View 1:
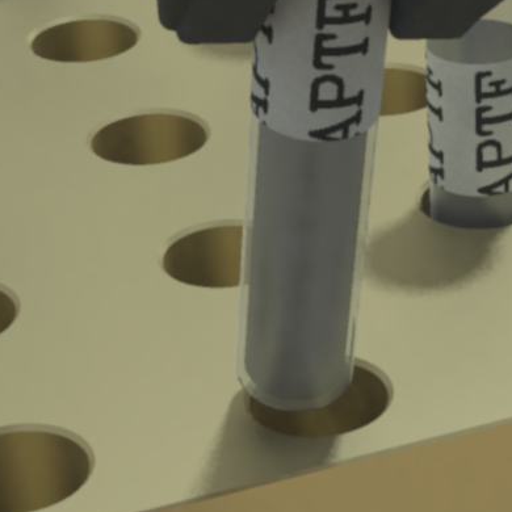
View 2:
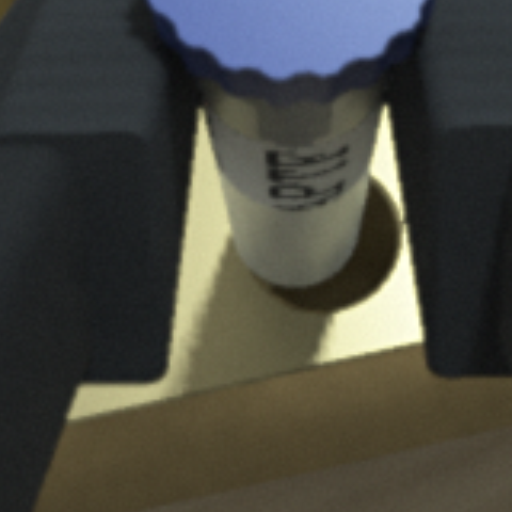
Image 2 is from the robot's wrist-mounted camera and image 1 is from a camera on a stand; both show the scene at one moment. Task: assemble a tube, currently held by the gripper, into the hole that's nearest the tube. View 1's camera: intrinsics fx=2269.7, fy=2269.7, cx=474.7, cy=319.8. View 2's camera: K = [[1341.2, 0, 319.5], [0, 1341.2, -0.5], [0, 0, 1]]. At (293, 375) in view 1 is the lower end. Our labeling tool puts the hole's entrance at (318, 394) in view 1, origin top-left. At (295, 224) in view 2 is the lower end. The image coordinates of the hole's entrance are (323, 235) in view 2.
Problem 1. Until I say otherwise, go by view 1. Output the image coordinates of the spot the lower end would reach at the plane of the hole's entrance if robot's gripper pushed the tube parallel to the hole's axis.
(294, 395)

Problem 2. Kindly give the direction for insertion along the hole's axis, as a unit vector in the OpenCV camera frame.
[0.02, 0.85, 0.53]

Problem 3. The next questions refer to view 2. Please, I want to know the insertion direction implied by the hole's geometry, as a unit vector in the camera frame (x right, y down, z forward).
[0.09, 0.49, 0.87]

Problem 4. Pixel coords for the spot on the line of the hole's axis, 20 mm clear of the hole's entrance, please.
(305, 163)

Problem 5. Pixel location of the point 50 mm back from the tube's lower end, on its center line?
(293, 81)

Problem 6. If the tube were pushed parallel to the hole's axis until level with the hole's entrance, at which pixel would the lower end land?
(297, 233)

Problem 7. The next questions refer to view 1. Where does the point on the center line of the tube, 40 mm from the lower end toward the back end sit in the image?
(316, 87)

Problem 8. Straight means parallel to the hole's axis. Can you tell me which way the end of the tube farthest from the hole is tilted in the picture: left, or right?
Right

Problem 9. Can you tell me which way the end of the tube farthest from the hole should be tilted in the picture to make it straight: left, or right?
Left

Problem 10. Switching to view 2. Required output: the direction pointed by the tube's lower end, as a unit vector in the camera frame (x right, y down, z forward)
[-0.01, 0.36, 0.93]

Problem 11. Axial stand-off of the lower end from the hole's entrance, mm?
2.8 mm

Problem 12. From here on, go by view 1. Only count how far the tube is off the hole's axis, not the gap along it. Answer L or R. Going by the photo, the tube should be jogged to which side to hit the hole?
R

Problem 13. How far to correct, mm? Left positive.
-2.8 mm

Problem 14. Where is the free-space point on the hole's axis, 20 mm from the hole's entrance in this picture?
(309, 245)

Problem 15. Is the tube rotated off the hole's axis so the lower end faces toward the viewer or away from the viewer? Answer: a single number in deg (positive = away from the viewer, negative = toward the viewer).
7.9

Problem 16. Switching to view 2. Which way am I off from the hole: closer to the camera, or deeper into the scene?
Deeper into the scene.

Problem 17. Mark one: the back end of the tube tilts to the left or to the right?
right

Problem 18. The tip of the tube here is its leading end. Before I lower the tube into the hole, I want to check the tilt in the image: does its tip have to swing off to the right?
Yes
